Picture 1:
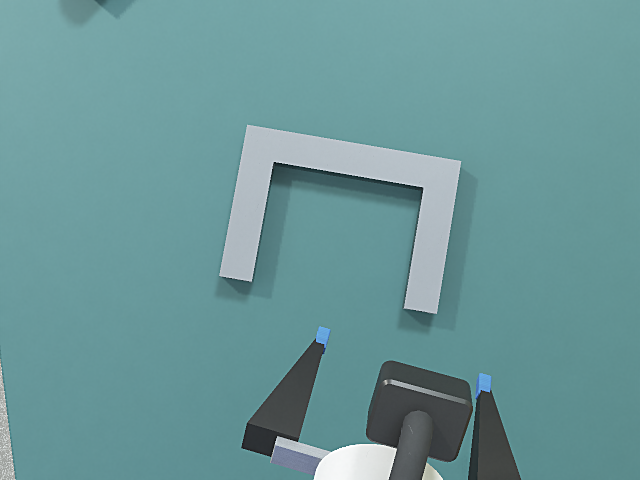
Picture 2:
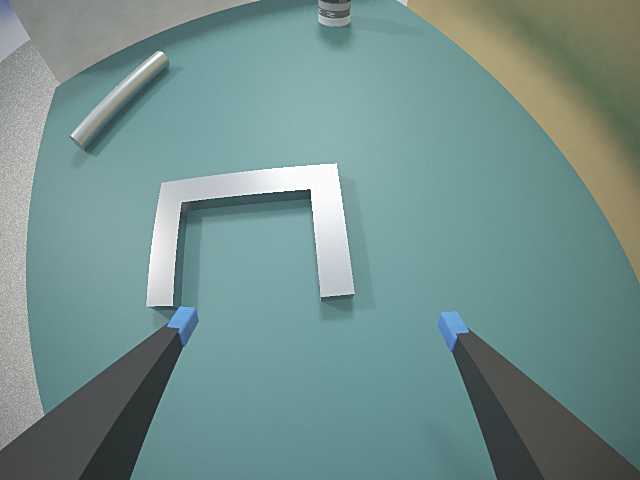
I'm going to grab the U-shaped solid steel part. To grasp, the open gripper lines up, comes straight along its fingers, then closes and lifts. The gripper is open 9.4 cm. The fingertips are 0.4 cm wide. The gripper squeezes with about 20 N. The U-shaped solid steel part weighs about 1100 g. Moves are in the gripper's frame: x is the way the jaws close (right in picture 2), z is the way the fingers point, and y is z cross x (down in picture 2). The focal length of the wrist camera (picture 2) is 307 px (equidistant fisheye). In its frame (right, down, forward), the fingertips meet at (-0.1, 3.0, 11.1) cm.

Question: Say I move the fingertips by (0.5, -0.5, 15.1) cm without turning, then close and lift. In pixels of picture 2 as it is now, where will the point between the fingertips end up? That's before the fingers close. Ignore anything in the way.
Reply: (326, 202)

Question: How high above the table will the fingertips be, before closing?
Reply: 1.4 cm

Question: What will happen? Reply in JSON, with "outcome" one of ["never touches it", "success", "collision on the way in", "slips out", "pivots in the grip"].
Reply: {"outcome": "slips out"}
